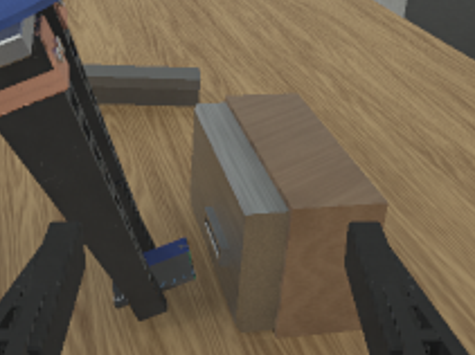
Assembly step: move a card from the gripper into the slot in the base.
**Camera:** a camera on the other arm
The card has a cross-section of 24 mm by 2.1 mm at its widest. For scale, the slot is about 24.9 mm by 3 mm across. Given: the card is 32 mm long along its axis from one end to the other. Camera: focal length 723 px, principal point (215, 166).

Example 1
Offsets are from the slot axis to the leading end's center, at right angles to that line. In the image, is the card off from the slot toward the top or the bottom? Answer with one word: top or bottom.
bottom

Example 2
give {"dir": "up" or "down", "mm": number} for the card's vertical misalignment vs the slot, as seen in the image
{"dir": "down", "mm": 7.6}

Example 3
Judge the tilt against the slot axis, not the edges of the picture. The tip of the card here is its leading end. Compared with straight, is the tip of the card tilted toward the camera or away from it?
The tip is tilted 15.9° toward the camera.

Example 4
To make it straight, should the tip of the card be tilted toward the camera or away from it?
The tip should be tilted 15.9° away from the camera.

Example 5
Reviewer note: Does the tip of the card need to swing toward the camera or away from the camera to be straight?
The tip needs to swing 15.9° away from the camera.

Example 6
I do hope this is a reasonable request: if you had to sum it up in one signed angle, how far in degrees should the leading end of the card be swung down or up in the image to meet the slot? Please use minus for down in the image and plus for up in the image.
-16.8°
